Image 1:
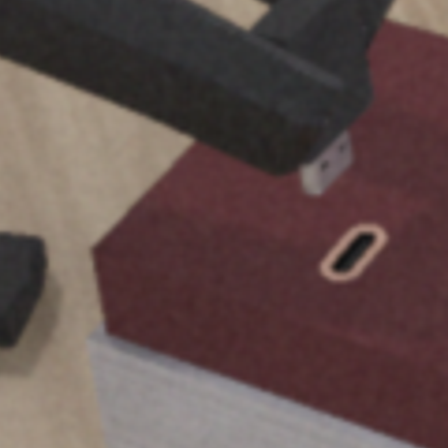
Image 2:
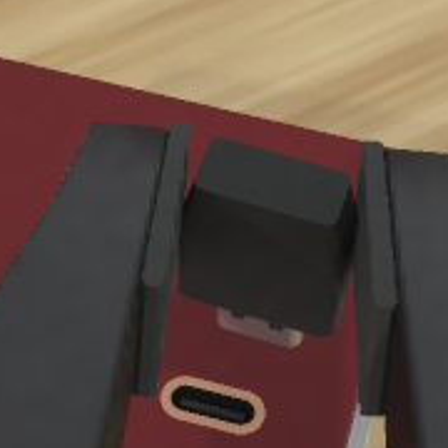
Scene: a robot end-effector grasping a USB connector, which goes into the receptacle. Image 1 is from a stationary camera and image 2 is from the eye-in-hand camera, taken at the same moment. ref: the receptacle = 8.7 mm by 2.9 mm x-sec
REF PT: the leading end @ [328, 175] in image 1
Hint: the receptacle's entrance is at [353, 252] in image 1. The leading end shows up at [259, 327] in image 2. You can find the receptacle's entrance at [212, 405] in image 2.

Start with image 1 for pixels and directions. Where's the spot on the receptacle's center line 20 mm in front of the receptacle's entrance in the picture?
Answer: [340, 124]

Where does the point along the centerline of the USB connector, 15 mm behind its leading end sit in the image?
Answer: [310, 73]

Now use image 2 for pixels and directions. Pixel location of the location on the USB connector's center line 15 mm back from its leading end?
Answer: [267, 241]

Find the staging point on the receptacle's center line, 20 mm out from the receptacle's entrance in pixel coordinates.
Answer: [221, 290]

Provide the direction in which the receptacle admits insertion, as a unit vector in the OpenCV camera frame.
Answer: [-0.07, 0.73, 0.68]

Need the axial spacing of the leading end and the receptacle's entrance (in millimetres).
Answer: 15.2

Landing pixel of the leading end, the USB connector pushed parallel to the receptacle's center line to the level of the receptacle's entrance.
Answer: [250, 412]

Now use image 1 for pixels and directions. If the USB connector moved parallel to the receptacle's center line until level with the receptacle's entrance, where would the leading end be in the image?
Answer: [338, 272]

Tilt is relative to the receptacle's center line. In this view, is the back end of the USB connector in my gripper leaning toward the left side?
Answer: Yes

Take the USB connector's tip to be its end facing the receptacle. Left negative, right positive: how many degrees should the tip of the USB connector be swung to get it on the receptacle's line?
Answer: -3°

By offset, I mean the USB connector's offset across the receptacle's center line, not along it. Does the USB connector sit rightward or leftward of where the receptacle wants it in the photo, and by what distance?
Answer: Leftward, 2.0 mm

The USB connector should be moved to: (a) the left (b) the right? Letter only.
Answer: b

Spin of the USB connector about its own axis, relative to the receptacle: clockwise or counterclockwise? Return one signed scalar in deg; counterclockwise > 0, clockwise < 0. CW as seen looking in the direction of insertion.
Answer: -3

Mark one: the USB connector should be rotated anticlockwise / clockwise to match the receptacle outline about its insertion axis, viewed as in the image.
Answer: anticlockwise

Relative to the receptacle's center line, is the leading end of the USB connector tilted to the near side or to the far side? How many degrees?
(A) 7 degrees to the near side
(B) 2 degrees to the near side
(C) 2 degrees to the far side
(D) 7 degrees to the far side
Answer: B

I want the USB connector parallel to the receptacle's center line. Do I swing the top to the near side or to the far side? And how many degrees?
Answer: 2 degrees to the near side

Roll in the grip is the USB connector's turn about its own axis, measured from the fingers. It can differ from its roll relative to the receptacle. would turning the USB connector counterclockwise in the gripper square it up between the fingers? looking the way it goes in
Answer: yes

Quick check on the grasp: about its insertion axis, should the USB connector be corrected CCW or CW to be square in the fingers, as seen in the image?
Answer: CCW

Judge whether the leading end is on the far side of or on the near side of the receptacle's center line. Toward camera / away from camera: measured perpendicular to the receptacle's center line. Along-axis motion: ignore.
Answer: near side

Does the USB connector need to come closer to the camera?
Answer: No.

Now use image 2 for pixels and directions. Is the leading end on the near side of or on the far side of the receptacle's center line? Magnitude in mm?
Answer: 0.5 mm to the near side
